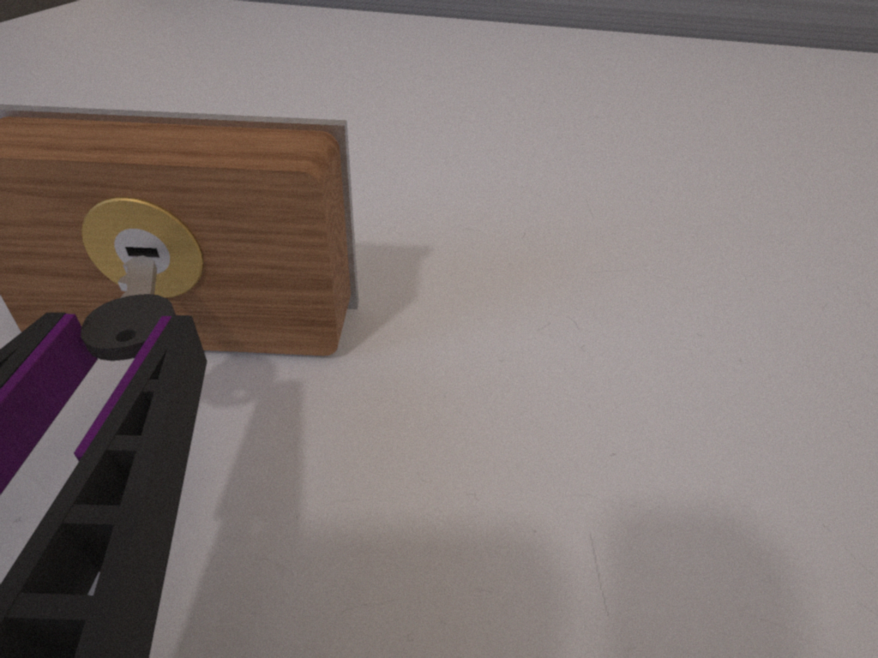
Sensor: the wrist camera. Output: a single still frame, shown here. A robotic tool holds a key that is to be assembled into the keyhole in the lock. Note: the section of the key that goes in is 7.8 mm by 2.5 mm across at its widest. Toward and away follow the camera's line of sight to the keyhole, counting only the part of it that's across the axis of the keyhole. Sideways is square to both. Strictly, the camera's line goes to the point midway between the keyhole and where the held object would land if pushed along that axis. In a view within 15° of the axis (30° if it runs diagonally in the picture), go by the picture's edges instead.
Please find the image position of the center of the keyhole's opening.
[142, 252]
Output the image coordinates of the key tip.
[140, 260]
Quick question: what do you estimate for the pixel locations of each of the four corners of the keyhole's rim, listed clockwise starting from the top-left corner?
[124, 246], [156, 247], [160, 257], [128, 256]
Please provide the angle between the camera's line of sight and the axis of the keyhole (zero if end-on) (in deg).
42°
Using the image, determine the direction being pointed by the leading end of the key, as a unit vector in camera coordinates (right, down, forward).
[-0.30, -0.62, 0.73]
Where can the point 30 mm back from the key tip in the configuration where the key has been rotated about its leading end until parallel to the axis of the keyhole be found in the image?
[80, 336]
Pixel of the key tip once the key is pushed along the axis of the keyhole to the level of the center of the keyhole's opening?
[143, 255]
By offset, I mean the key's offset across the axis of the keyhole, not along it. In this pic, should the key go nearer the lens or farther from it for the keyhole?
Nearer
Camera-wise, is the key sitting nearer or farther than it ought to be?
farther
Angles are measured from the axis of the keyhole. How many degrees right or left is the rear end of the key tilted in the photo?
14° right.
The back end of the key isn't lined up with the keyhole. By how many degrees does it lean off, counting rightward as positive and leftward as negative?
+14°
